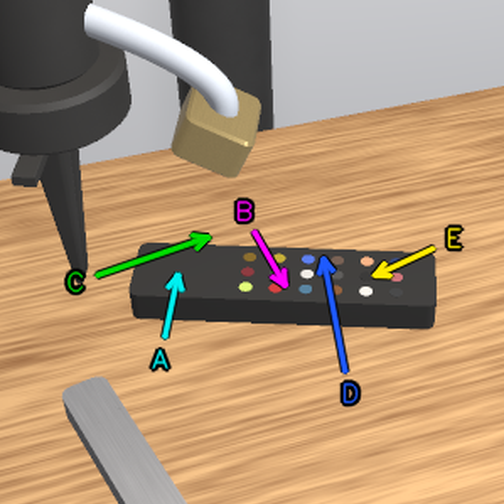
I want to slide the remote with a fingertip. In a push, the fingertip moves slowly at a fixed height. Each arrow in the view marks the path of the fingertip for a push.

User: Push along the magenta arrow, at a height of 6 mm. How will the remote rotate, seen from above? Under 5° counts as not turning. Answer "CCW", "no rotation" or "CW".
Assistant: no rotation
